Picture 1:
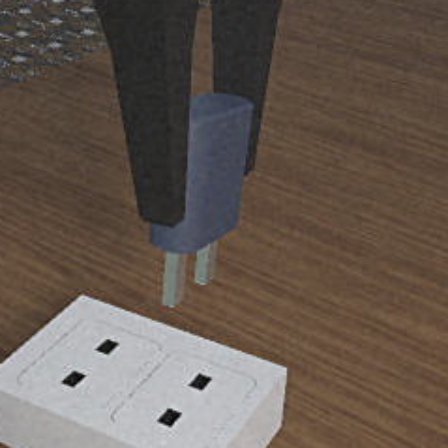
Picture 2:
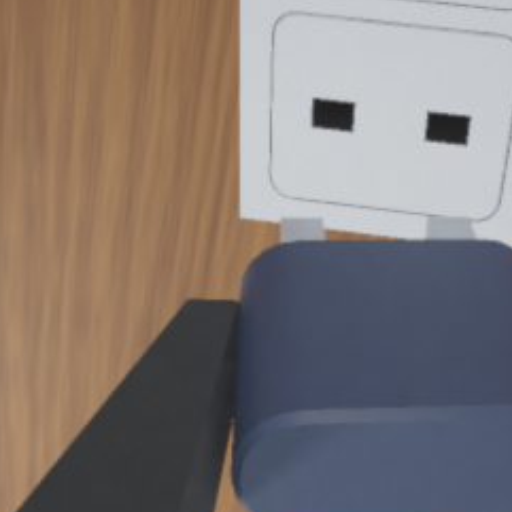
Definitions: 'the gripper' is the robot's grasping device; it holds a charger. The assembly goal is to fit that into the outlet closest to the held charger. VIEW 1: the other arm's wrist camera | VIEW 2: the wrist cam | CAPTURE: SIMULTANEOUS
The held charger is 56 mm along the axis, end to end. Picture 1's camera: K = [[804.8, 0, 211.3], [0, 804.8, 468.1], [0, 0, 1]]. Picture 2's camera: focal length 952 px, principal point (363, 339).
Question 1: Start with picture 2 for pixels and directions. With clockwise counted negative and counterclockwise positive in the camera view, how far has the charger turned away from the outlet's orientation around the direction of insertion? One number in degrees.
+2°

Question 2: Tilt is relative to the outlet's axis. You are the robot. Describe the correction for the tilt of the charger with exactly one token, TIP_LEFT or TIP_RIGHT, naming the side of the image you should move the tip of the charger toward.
TIP_RIGHT

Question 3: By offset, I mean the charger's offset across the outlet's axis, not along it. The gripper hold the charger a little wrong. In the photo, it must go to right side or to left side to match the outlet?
Left side

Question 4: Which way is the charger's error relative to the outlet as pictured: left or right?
Right
